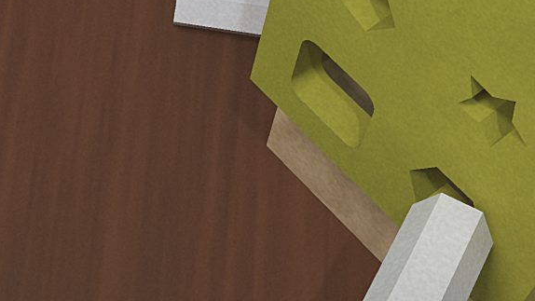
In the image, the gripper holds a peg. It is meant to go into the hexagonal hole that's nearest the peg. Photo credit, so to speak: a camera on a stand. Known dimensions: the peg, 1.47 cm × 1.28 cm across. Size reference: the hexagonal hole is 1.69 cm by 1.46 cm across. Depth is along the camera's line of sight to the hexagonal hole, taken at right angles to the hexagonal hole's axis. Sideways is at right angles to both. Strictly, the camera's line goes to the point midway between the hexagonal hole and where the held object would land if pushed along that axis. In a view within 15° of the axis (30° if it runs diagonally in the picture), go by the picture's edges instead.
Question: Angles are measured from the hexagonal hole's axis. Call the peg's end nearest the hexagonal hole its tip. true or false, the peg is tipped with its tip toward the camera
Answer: false

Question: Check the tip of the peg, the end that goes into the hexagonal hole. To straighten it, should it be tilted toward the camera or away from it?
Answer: Toward the camera

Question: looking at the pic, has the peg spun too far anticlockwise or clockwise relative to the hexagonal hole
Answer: anticlockwise

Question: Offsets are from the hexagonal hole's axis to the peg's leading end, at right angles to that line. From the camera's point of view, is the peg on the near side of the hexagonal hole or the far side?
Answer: The near side.

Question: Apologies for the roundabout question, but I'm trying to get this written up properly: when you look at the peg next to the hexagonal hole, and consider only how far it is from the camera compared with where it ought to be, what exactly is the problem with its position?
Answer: It's too close to the camera

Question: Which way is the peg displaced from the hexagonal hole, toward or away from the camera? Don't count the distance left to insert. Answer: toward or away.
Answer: toward

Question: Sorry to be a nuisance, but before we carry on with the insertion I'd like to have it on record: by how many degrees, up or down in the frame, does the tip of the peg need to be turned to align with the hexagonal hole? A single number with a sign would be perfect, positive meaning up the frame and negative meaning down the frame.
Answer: -19°

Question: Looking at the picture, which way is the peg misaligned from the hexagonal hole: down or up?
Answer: Down

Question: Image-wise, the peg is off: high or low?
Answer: Low
